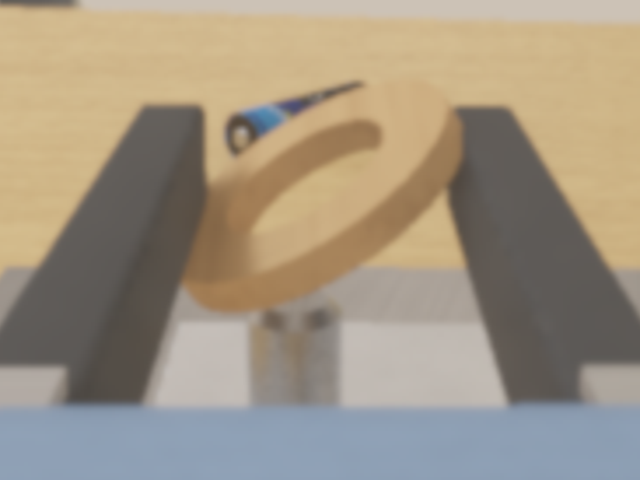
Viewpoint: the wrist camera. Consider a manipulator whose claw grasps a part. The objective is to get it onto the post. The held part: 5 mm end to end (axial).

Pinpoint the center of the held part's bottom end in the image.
[324, 205]
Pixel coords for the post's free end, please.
[294, 299]
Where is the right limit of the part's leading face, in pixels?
[464, 131]
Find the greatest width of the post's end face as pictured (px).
68 px
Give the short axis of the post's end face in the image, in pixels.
26 px
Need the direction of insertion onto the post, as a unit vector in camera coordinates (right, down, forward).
[-0.02, 0.96, 0.28]
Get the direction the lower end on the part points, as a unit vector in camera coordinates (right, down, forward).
[0.48, 0.78, 0.40]
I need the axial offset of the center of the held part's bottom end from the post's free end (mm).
14.7 mm
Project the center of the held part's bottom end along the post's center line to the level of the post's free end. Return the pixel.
[323, 307]
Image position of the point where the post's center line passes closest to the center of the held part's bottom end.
[294, 198]
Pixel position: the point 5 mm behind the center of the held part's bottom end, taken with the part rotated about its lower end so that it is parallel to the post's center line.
[324, 168]
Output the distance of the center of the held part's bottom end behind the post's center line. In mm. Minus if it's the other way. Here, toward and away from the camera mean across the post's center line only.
-3.1
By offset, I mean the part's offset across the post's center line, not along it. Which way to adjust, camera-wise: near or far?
Far.
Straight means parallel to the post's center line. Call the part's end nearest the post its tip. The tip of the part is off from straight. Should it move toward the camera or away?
toward
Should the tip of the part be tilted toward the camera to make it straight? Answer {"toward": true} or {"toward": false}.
{"toward": true}
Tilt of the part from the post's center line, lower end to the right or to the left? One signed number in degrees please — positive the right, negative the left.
30
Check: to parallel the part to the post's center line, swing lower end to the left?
Yes
